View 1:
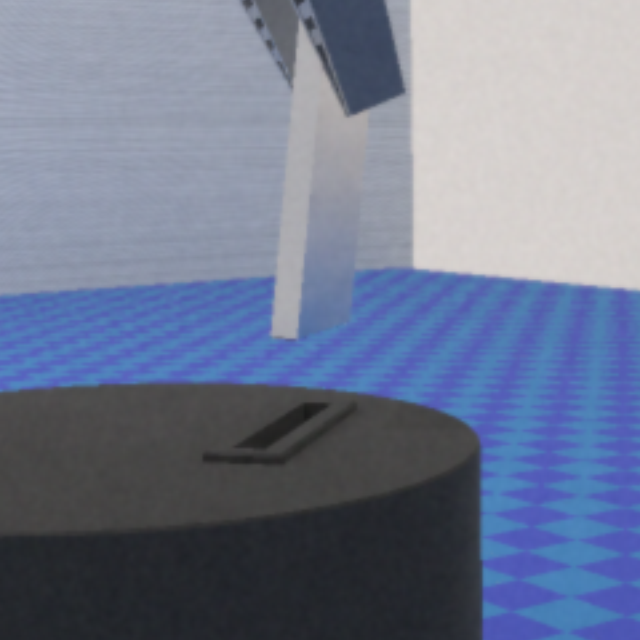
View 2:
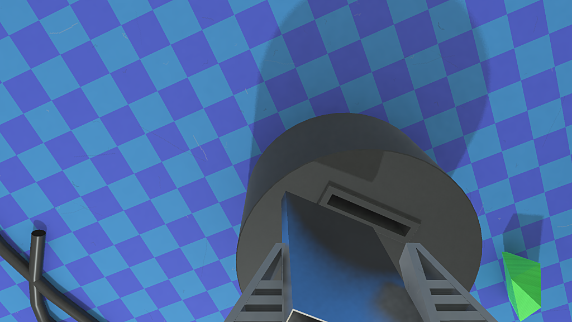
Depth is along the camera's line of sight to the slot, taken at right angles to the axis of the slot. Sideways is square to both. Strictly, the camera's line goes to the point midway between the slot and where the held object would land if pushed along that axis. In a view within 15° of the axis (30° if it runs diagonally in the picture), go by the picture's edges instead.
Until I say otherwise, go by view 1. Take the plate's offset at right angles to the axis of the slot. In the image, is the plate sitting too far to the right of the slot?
Yes

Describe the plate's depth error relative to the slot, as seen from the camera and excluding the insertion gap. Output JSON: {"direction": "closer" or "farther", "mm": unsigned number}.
{"direction": "farther", "mm": 19.0}

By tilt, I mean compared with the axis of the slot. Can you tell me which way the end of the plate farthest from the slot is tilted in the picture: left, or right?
Right

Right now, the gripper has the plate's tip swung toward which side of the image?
Left

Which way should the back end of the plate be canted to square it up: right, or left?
It should be canted left.
